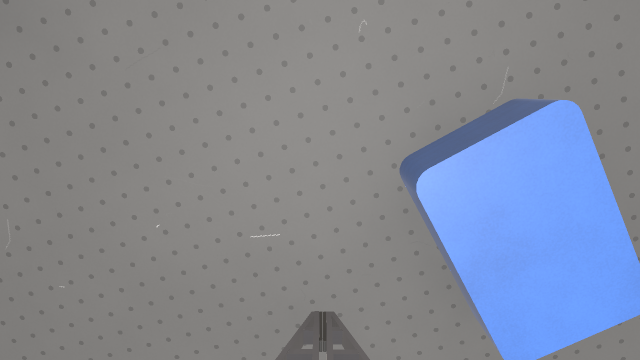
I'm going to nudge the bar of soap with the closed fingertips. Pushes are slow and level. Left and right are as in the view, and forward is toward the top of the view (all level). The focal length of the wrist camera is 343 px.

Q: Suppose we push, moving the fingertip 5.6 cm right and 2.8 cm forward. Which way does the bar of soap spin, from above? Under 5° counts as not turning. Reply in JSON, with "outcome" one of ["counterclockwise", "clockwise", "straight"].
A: {"outcome": "straight"}

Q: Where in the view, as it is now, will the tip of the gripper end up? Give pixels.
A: (478, 249)

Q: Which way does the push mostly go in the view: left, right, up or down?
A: right

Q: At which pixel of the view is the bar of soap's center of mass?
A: (517, 231)

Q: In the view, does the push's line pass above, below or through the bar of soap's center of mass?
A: Through it
